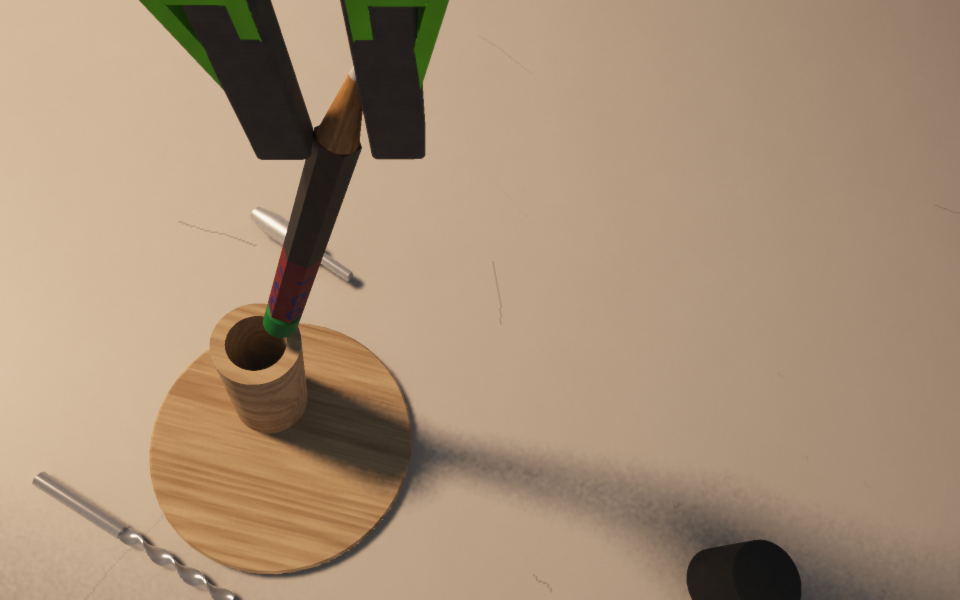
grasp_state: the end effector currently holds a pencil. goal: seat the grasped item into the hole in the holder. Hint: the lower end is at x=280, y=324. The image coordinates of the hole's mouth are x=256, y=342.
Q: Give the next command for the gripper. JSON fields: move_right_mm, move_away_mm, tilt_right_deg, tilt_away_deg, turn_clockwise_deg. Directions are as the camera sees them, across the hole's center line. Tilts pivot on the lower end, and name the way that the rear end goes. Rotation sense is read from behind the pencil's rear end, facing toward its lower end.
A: {"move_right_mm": -6.6, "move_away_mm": -1.7, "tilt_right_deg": -12, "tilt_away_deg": -2, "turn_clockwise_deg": 0}
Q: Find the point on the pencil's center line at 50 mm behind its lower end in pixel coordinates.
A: x=317, y=206
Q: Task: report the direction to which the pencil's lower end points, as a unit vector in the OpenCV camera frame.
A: [-0.38, 0.49, 0.78]
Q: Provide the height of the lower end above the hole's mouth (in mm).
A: 4.4 mm
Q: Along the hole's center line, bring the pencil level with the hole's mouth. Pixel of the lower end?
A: x=281, y=331
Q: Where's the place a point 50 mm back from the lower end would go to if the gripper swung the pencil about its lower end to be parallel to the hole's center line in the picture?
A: x=261, y=218
